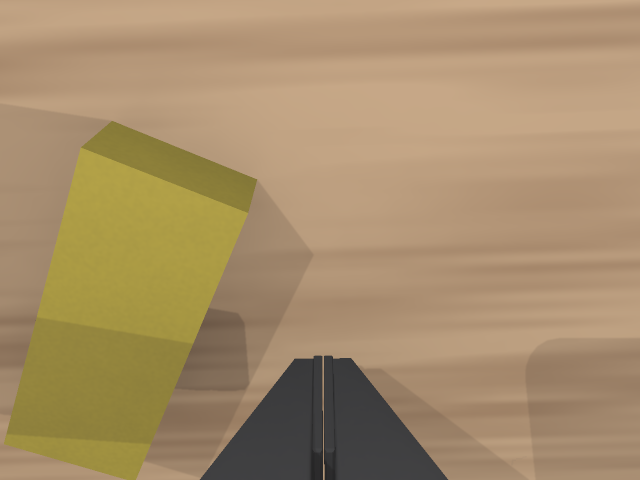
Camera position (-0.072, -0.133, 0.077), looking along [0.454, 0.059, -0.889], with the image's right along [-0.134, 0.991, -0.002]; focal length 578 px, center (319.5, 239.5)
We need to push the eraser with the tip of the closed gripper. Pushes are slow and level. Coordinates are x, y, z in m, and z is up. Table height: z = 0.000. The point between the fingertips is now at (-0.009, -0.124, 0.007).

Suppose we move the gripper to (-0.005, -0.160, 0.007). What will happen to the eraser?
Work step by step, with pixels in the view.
The push goes from (323, 394) to (96, 390).
In the view, it goes mostly left.
The center of mass is at (124, 318). Projected to the push's height, it's at (121, 323).
The push's line passes below the center of mass.
Pushing left, below the center of mass, turns it clockwise.
Answer: It slides, and turns clockwise by about 35° (seen from above).
